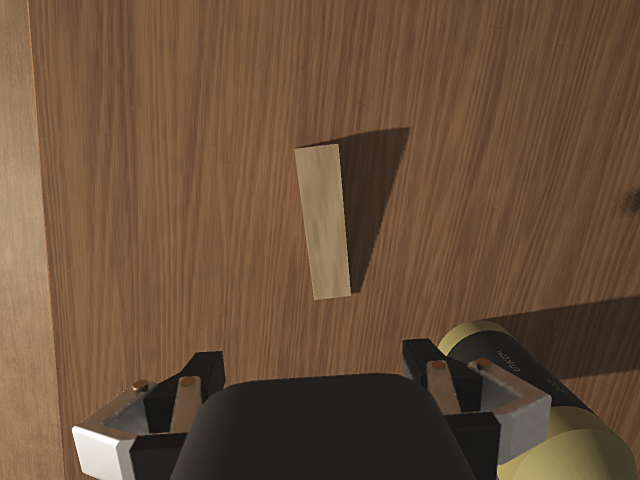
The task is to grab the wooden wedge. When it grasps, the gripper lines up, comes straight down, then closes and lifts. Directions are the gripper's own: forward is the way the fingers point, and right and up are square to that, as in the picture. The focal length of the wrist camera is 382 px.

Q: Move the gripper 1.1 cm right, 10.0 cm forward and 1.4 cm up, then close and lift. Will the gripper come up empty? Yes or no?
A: No

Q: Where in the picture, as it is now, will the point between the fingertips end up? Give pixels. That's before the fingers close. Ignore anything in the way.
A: (324, 251)

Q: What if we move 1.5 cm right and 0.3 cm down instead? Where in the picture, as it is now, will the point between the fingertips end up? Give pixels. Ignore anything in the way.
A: (353, 363)

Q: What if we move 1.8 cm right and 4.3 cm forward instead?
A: (348, 309)
